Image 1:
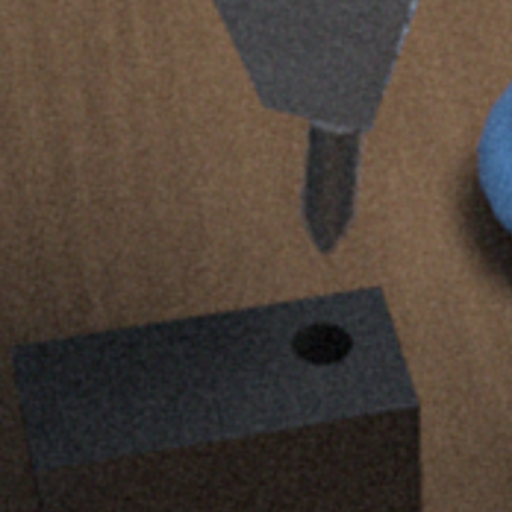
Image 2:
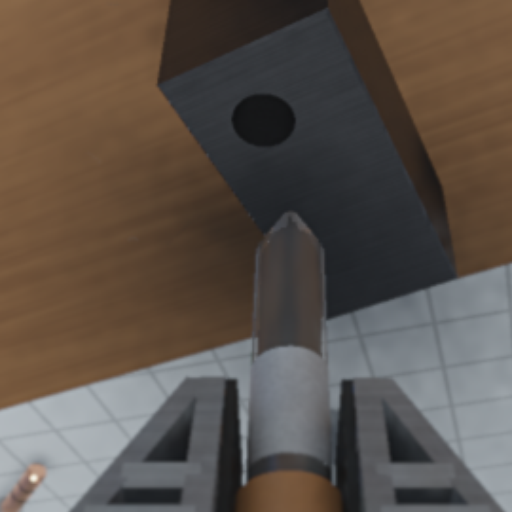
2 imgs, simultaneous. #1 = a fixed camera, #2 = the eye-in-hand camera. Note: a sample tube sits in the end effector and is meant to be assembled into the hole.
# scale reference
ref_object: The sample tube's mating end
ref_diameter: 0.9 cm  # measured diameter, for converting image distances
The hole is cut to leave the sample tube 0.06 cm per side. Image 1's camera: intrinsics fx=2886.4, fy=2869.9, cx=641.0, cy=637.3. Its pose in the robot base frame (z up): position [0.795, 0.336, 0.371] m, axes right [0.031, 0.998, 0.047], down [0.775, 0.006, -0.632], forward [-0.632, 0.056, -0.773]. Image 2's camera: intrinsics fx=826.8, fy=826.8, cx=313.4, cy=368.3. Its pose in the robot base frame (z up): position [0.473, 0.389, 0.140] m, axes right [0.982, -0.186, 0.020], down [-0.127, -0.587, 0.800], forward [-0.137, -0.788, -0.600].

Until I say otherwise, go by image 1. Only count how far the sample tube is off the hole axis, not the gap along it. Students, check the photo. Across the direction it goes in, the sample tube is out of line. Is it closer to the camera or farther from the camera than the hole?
Closer

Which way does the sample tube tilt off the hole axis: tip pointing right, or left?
Left

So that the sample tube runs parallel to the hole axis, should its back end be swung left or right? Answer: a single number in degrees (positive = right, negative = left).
-5

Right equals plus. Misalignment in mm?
1.2 mm

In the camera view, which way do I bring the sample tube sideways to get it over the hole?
To the left
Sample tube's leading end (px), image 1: (324, 252)
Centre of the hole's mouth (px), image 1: (321, 344)
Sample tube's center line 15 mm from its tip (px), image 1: (330, 182)
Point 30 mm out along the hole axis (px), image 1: (314, 210)
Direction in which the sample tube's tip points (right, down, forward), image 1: [-0.14, 0.62, 0.77]
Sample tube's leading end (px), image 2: (290, 218)
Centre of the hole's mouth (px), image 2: (263, 121)
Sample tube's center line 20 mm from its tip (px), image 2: (289, 317)
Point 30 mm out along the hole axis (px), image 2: (260, 255)
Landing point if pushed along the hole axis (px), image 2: (289, 107)
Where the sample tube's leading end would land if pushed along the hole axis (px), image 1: (330, 364)

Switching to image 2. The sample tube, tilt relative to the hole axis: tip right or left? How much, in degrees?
1° right
